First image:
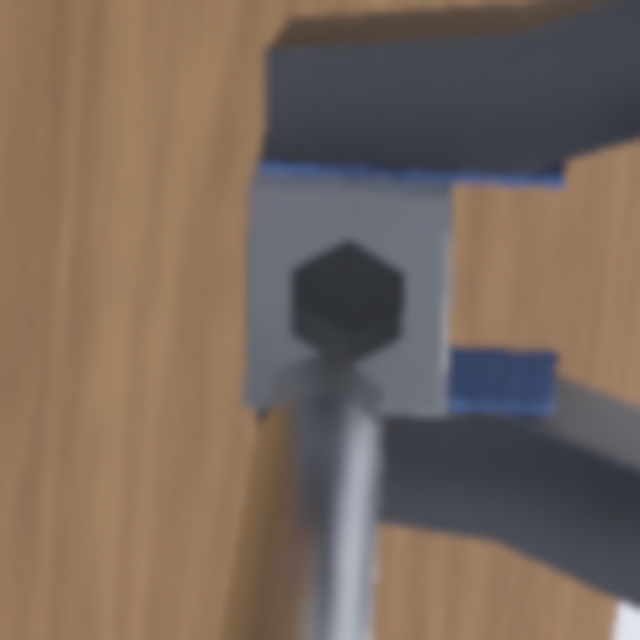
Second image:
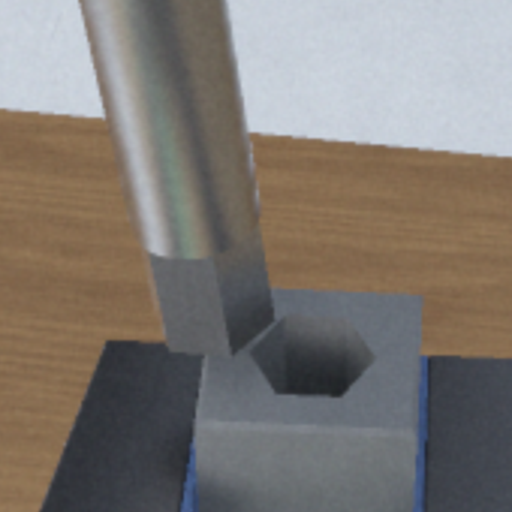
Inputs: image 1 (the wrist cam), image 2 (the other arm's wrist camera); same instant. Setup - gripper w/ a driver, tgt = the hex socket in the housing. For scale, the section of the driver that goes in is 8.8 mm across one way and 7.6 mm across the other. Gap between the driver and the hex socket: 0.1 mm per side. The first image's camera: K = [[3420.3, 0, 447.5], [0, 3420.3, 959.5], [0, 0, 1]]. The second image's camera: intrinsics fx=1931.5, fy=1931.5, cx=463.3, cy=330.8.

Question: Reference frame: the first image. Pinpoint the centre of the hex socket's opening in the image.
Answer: (347, 304)

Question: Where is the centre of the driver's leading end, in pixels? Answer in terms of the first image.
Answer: (323, 407)

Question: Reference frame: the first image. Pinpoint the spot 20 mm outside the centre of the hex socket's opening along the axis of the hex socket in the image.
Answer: (338, 369)

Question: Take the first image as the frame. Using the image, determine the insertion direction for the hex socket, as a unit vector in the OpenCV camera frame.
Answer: [0.00, -0.39, 0.92]

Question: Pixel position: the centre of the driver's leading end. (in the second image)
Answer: (215, 321)

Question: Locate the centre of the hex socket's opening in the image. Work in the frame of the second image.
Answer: (312, 355)

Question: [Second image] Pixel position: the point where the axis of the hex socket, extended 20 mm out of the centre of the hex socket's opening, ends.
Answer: (312, 135)

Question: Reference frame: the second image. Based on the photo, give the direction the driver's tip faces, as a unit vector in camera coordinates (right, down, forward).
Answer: [0.05, 0.71, 0.71]

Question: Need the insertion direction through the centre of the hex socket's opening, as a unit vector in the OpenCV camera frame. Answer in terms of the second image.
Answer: [-0.05, 0.70, 0.71]

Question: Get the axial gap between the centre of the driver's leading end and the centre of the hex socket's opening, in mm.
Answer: 1.6 mm

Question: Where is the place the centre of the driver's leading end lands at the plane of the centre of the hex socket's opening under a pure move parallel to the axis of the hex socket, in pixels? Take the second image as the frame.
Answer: (216, 336)

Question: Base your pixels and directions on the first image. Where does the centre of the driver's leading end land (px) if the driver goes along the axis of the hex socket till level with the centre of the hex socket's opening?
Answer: (324, 402)

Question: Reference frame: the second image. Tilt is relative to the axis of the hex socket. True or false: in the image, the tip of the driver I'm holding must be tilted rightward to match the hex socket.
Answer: False

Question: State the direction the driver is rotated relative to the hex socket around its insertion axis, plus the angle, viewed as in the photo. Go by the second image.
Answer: clockwise, 9°

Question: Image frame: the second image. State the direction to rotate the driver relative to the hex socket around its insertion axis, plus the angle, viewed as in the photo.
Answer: counterclockwise, 9°

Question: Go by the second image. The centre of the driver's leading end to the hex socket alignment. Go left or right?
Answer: Right

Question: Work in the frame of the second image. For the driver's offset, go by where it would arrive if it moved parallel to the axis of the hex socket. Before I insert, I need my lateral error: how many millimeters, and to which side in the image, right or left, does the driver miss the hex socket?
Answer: 6.7 mm, left

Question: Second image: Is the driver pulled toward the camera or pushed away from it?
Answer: pushed

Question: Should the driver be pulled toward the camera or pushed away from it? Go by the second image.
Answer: pulled
